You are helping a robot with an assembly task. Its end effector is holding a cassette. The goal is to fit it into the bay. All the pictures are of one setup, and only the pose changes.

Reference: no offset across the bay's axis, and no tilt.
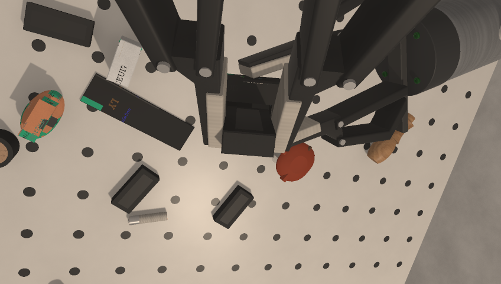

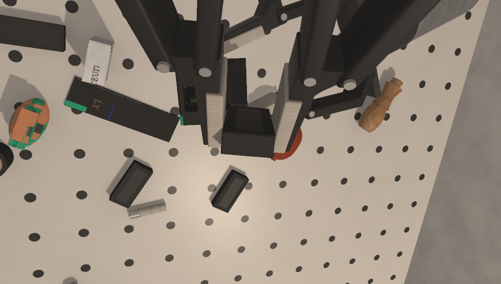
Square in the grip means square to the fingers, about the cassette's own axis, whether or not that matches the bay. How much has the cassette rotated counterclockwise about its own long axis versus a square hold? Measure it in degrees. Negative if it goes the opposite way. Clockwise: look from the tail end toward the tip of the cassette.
0

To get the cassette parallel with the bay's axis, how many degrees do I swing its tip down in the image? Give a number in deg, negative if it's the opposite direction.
-1

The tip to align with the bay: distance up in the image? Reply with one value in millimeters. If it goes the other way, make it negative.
8.4

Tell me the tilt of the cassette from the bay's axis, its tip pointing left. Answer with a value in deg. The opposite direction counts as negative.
-1

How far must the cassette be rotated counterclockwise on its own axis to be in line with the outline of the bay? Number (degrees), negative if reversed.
7

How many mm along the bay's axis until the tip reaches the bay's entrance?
Hard to tell when looking along the axis: about 3 to 26 mm. A look from the side would help.

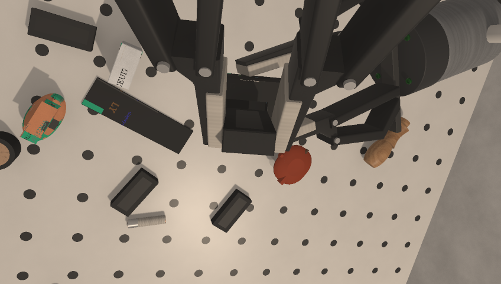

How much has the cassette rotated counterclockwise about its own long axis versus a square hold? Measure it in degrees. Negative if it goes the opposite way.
0

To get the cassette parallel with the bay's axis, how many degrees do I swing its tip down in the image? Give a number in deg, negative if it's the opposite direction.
0

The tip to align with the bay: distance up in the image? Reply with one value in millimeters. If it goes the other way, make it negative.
1.5

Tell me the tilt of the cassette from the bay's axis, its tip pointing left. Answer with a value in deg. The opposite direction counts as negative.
1

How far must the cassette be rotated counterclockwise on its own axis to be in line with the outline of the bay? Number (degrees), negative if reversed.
0

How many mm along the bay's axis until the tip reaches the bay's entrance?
Hard to tell when looking along the axis: about 2 to 25 mm. A look from the side would help.

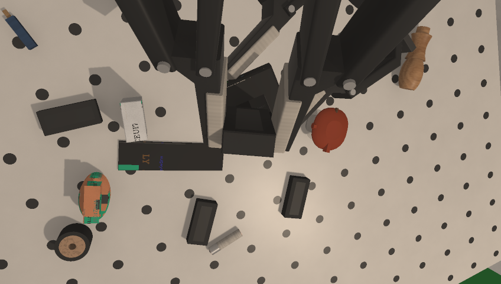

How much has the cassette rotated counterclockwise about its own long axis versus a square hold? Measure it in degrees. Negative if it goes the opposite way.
0

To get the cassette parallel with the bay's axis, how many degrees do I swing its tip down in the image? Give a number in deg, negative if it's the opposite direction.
0

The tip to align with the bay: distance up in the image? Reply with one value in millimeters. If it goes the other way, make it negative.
-0.1

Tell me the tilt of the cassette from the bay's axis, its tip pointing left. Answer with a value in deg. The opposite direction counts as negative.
0

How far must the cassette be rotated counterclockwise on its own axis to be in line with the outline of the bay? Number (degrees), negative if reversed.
28

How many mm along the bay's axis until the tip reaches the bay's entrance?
Hard to tell when looking along the axis: about 0 to 19 mm. A look from the side would help.
